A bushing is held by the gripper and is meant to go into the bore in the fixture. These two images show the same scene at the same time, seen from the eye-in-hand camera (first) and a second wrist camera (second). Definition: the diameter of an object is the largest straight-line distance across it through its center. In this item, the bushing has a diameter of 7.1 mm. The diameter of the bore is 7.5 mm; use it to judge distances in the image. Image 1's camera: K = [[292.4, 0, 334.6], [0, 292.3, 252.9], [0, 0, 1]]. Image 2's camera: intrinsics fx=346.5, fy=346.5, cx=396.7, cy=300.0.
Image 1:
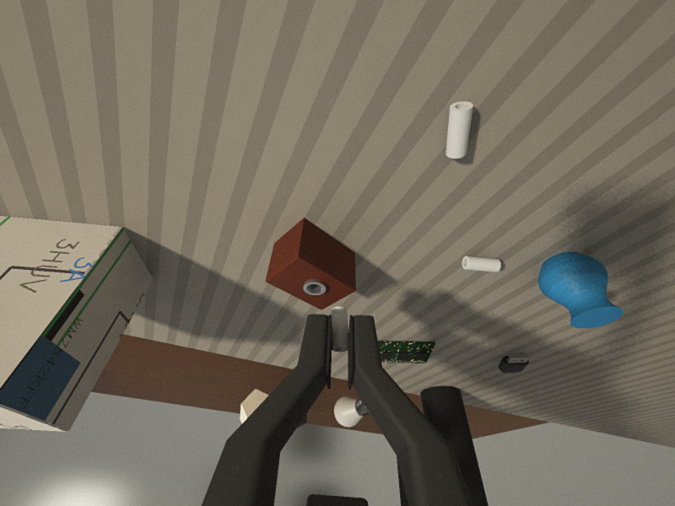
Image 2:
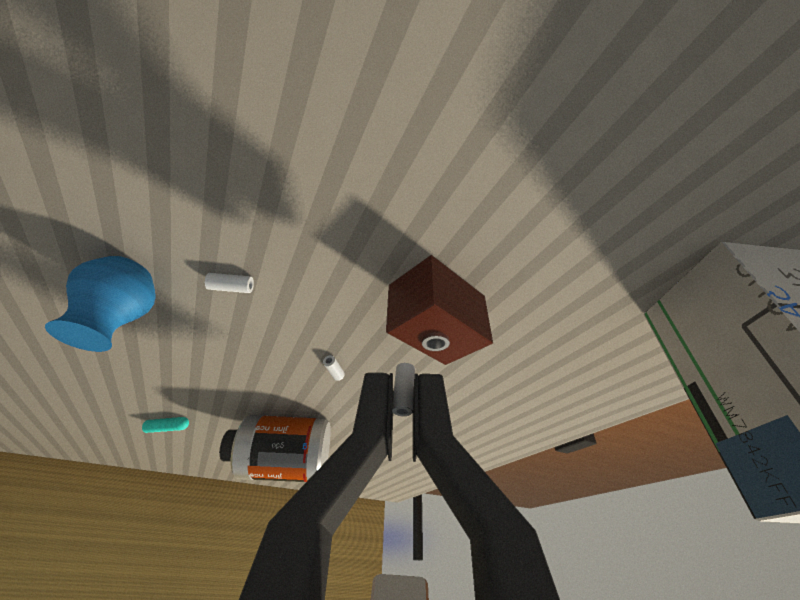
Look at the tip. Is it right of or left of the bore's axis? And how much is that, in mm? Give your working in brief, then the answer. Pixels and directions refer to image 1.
Tip at (339, 310), bore at (314, 288)
Gap along the axis ≈ 11.0 mm
Pushed straight in, it lands at (339, 289)
Its miss has a component of 25.0 px right
Scale that way ≈ 2.15 px/mm
Offset = 25.0 / 2.15 = 11.6 mm
Answer: right, 11.6 mm
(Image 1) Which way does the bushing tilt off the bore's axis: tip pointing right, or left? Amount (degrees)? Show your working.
Tip at (339, 310)
10 mm back along its center line: (339, 331)
If it were straight, that would be at (338, 331)
The difference has a component of 1.5 px right
At about 2.39 px/mm, that's 1.5 / 2.39 = 0.6 mm
Its tail end leans asin(0.6 / 10) = 3° that way, so its tip points left
Answer: left, 3 degrees
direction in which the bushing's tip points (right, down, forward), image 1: [-0.03, -0.80, 0.60]
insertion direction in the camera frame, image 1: [0.03, -0.74, 0.67]
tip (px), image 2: (405, 368)
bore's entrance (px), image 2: (435, 343)
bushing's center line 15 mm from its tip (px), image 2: (402, 405)
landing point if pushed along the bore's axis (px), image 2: (406, 343)
